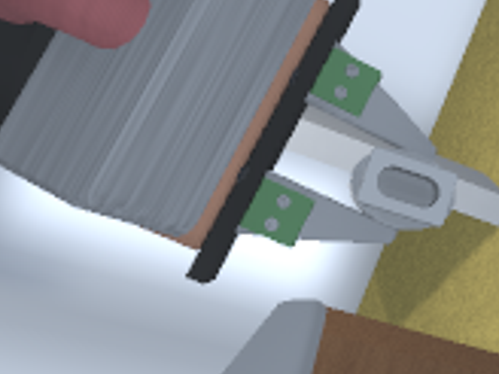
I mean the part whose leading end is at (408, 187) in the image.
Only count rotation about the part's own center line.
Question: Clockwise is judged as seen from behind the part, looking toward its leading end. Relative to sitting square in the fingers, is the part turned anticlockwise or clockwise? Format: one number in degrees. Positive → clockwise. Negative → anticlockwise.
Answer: 8
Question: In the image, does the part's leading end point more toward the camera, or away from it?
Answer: Toward
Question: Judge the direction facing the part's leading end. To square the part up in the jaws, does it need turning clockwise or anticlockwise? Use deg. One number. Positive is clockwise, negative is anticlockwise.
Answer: 8
